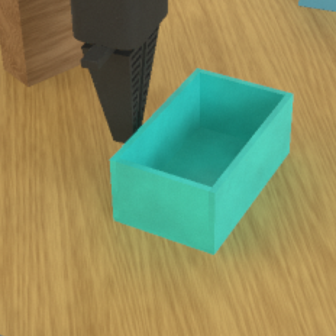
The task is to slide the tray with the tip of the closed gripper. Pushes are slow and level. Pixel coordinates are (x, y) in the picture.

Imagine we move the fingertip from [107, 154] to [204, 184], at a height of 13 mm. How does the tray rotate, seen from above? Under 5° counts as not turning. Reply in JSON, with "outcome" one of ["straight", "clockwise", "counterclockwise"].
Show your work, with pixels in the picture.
In the picture, it goes mostly right.
The center of mass is at [205, 162]. Projected to the push's height, it's at [204, 169].
The push's line passes below the center of mass.
Pushing right, below the center of mass, turns it counterclockwise.
Answer: {"outcome": "counterclockwise"}
